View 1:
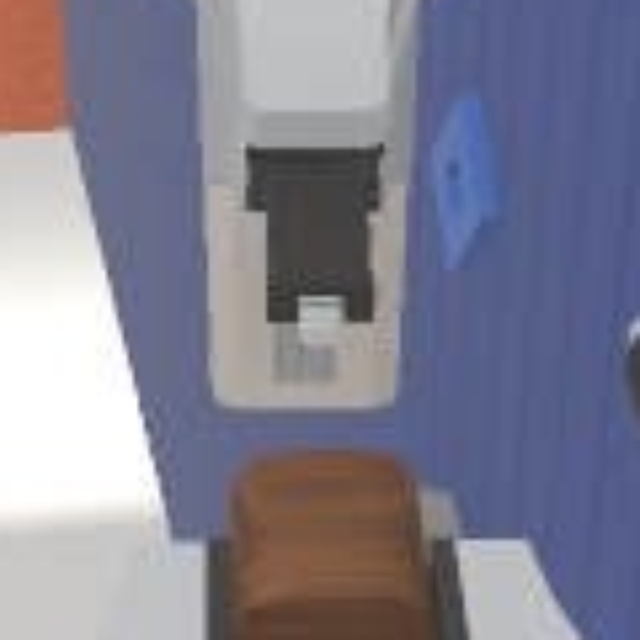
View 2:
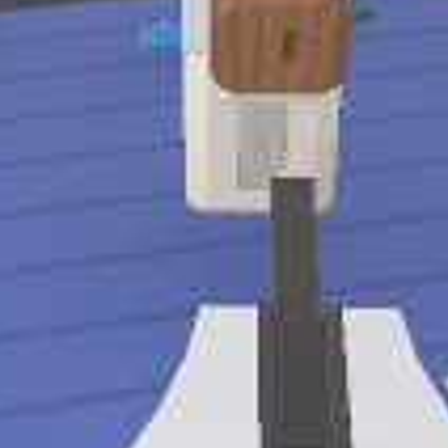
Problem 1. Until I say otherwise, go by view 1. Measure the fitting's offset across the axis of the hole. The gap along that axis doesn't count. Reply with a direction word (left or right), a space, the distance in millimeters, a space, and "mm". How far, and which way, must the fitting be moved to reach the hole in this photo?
left 2 mm

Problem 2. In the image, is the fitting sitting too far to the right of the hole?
Yes

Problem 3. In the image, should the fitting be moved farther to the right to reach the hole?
No

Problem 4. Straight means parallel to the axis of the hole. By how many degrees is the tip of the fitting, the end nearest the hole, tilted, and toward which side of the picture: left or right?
2° to the left

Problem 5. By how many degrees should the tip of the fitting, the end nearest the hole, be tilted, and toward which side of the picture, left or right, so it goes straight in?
2° to the right

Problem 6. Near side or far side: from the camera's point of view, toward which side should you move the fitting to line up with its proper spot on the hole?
Far side
